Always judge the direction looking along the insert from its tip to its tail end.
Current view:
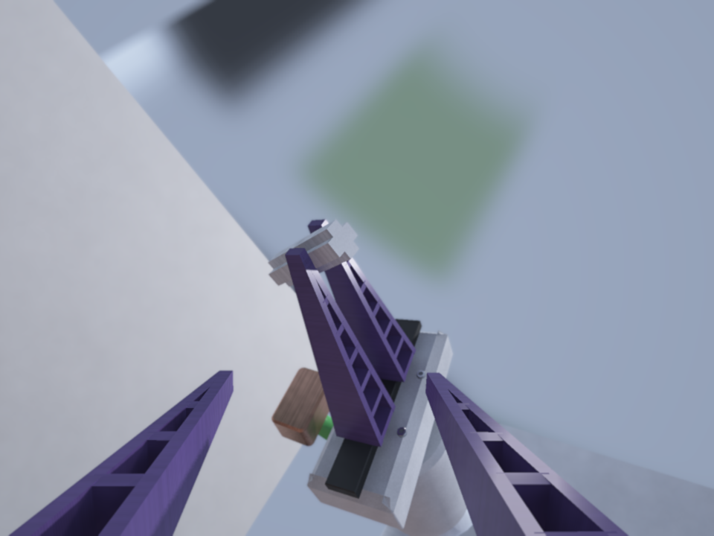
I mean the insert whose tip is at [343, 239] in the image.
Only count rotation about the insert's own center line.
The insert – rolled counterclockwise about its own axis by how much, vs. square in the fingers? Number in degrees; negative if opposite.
-5
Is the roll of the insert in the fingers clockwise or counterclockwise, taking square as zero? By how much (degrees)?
clockwise, 5°
